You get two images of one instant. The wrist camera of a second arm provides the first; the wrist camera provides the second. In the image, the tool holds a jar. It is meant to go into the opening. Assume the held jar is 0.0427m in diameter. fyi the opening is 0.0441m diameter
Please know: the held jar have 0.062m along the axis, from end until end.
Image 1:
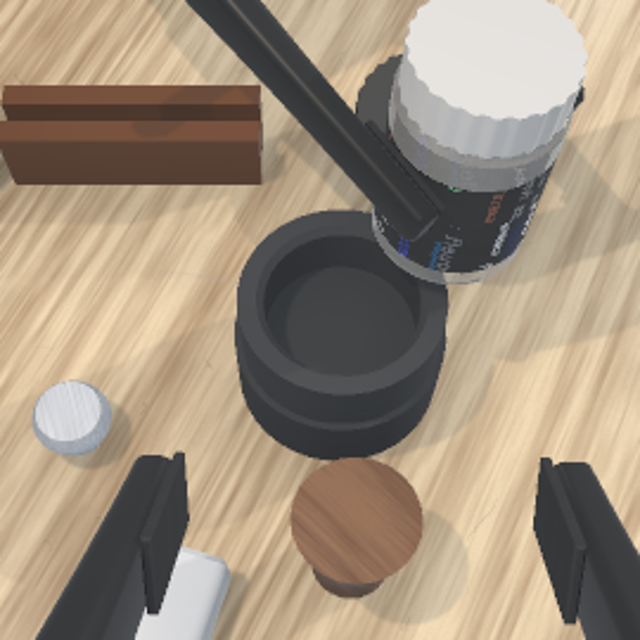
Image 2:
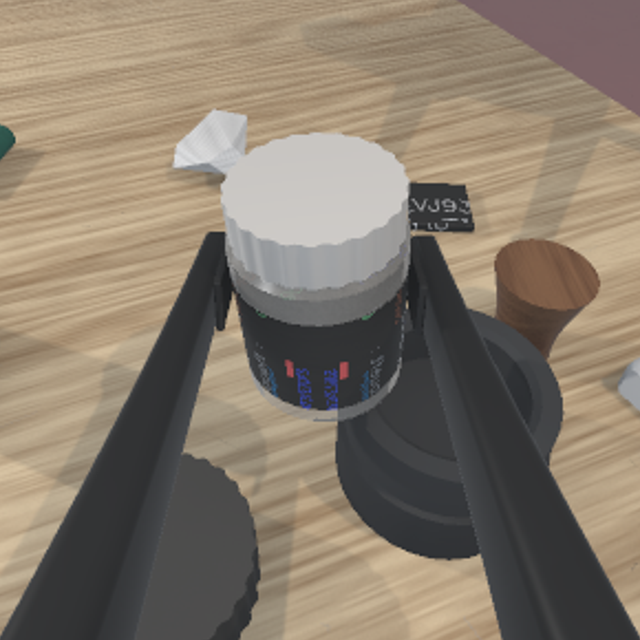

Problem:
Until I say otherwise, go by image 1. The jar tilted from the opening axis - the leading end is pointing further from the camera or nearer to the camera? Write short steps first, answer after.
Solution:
Leading end at (446, 224)
50 mm back along its center line: (485, 89)
If it were straight, that would be at (476, 96)
The difference has a component of 8.2 px further from the camera
At about 3.41 px/mm, that's 8.2 / 3.41 = 2.4 mm
Its top leans asin(2.4 / 50) = 3° that way, so its leading end points nearer to the camera
Answer: nearer
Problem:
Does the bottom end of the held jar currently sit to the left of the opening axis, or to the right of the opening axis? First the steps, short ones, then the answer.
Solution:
Leading end at (446, 224), opening at (342, 298)
Gap along the axis ≈ 4.0 mm
Pushed straight in, it lands at (444, 233)
Its miss has a component of 90.8 px to the right
Scale that way ≈ 3.57 px/mm
Offset = 90.8 / 3.57 = 25.4 mm
Answer: right
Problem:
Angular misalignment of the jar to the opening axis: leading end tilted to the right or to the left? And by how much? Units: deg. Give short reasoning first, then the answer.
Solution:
Leading end at (446, 224)
50 mm back along its center line: (485, 89)
If it were straight, that would be at (476, 96)
The difference has a component of 8.0 px to the right
At about 4.33 px/mm, that's 8.0 / 4.33 = 1.8 mm
Its top leans asin(1.8 / 50) = 2° that way, so its leading end points to the left
Answer: left, 2°
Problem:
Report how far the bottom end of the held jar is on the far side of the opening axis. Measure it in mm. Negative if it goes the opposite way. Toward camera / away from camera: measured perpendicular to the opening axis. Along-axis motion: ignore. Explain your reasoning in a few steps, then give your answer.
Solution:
Image 1: leading end at (446, 224), opening at (342, 298)
Image 2: leading end at (324, 358), opening at (452, 382)
Let g be the gap along the axis, d the offset away from image 1's camera, and s the offset to the right in image 1
s ≈ 25.4 mm
In image 1 it looks 22.1 mm out along the axis: 0.52 g + 0.85 d - 0.08 s = 22.1
In image 2 it looks -5.2 mm out along the axis: 0.6 g - 0.69 d + 0.4 s = -5.2
Solving: g = 4.1 mm, d = 25.9 mm
Answer: 25.9
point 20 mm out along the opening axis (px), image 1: (345, 257)
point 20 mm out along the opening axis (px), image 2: (465, 337)
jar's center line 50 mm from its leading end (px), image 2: (316, 225)
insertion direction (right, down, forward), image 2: [0.02, 0.74, 0.67]
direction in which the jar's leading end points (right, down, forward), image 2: [0.08, 0.74, 0.67]
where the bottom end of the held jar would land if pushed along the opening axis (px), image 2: (324, 367)
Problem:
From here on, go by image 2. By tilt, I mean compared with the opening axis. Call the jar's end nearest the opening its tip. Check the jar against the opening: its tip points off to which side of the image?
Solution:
Right
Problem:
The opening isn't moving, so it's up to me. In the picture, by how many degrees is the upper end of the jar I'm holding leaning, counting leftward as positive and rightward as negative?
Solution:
3°
